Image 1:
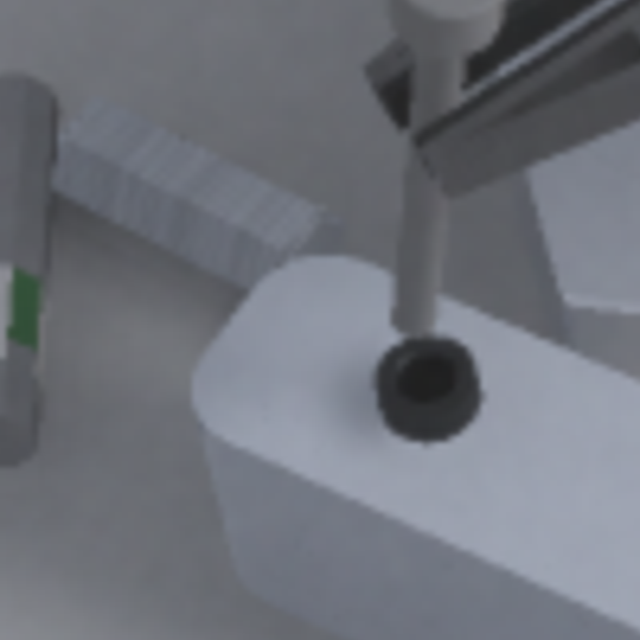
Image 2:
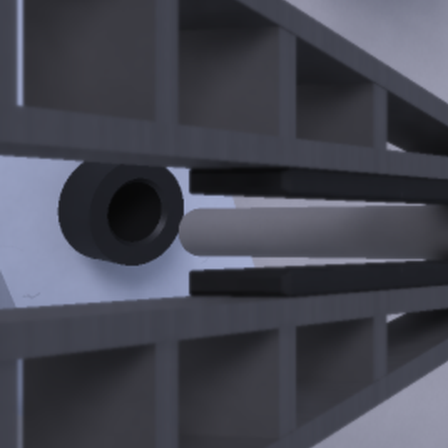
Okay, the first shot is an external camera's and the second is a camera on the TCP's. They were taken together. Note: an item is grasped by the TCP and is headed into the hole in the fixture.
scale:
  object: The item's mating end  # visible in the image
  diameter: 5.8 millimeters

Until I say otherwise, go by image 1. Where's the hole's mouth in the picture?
(425, 375)
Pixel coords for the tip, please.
(413, 322)
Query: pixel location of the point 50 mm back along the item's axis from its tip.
(436, 94)
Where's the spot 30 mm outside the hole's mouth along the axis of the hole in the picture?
(400, 233)
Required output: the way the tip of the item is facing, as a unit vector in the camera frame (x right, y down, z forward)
[-0.09, 0.55, 0.83]
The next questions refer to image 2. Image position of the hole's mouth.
(138, 212)
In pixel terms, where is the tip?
(197, 232)
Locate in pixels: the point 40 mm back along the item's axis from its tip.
(433, 232)
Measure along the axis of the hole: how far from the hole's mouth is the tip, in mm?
11 mm
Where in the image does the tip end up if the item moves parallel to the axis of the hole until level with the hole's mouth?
(137, 220)
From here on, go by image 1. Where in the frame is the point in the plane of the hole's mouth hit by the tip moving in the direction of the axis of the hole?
(422, 370)
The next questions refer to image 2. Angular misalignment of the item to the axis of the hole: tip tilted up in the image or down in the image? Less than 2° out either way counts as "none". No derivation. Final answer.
down
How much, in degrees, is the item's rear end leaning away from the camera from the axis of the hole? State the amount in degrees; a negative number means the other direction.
-7
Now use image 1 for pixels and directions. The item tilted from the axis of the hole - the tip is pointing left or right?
left
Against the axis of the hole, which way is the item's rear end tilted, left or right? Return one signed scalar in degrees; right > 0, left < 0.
9
